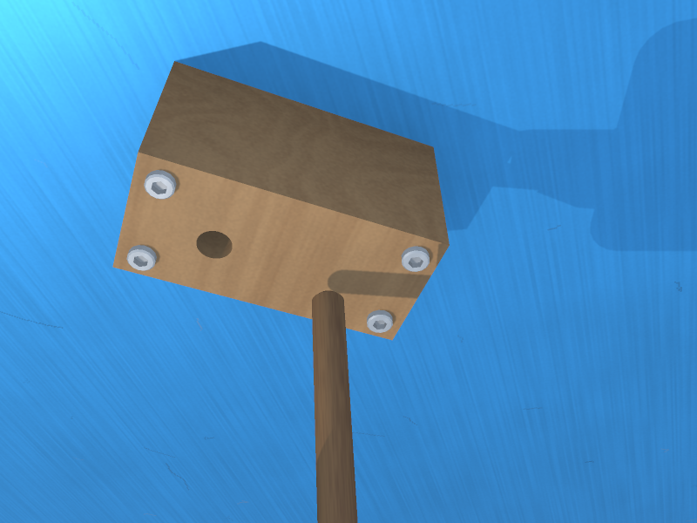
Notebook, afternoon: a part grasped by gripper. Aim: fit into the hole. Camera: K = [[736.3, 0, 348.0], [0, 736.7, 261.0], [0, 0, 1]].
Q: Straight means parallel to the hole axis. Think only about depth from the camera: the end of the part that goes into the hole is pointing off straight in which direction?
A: Toward the camera
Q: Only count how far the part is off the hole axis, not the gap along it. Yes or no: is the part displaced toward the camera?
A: No
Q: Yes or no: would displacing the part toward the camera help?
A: Yes
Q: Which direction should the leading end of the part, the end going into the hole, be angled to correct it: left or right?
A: right
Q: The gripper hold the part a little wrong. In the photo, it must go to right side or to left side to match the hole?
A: Left side
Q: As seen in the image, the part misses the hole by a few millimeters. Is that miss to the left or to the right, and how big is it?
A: To the right, 25 mm
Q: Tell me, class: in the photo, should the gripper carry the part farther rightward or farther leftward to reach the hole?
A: It should carry it farther leftward.
